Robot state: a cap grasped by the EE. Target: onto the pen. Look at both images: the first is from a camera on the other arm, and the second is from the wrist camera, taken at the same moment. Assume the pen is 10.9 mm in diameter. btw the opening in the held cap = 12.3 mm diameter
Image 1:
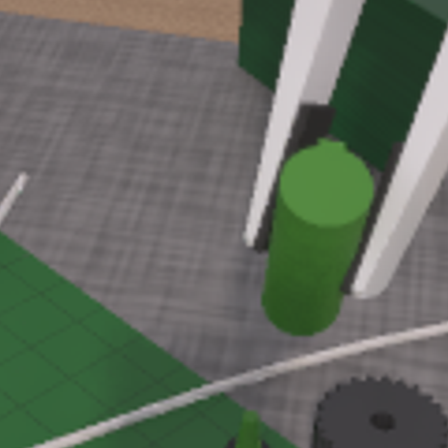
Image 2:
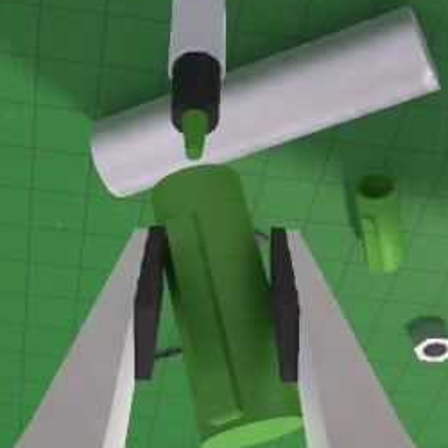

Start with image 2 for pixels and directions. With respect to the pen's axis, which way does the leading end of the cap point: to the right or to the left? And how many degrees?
14° left
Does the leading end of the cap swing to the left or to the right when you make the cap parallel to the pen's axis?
Right
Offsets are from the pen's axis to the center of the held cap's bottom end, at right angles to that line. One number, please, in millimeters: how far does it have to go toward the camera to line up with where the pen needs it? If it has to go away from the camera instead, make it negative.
-13.4 mm
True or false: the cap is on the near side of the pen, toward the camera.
True
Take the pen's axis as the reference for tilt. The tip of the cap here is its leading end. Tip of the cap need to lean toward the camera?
No
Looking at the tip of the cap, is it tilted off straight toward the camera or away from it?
Toward
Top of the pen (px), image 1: [251, 415]
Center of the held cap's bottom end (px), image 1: [300, 301]
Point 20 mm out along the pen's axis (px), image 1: [257, 340]
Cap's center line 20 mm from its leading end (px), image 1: [312, 248]
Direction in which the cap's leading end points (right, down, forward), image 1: [-0.07, 0.36, 0.93]
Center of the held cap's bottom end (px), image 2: [194, 185]
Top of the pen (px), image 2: [193, 154]
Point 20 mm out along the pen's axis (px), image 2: [191, 232]
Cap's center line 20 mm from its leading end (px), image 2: [221, 300]
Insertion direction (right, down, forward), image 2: [0.02, -0.61, 0.79]
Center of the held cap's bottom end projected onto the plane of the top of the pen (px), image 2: [197, 102]
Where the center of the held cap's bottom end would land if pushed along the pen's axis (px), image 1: [291, 382]
